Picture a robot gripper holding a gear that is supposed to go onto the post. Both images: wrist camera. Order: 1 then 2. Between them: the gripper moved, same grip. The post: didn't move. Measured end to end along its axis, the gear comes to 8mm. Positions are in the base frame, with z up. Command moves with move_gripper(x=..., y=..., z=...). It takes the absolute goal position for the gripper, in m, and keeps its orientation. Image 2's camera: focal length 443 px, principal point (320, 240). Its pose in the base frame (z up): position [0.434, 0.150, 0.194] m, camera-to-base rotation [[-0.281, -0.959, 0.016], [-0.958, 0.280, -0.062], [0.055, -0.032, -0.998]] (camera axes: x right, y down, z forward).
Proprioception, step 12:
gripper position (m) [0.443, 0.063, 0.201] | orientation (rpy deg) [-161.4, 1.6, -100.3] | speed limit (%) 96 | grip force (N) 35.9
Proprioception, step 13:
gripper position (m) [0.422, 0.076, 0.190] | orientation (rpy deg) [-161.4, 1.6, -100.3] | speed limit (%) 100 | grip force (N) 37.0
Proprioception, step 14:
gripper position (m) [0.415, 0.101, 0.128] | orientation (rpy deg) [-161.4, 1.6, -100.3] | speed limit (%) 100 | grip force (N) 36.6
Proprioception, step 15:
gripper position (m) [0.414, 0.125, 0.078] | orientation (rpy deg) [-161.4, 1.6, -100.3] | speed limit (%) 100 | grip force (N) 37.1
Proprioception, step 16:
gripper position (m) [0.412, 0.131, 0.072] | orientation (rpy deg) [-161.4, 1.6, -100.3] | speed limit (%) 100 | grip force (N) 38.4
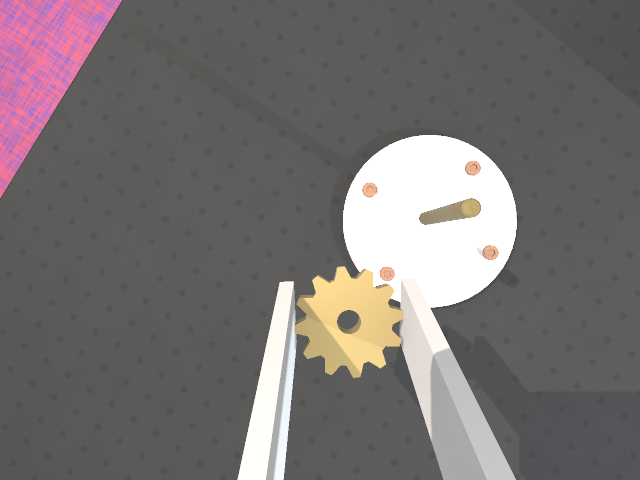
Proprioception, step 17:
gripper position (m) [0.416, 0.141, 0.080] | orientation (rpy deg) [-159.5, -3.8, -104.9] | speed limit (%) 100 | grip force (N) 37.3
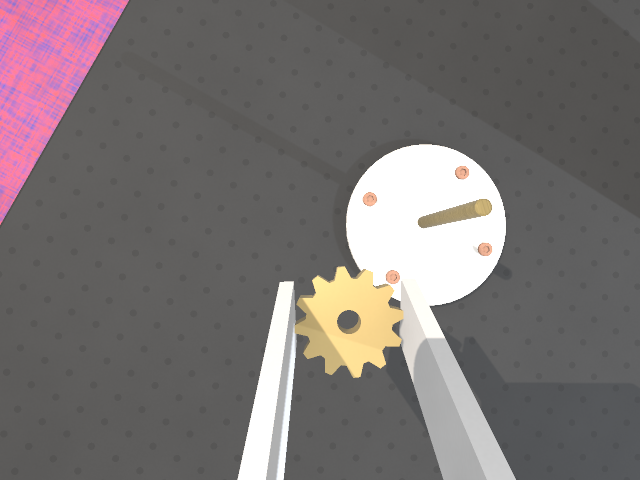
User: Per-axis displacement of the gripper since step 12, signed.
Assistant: [-0.027, 0.078, -0.121]
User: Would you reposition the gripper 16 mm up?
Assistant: move_gripper(x=0.416, y=0.141, z=0.096)
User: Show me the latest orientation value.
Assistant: [-159.5, -3.8, -104.9]
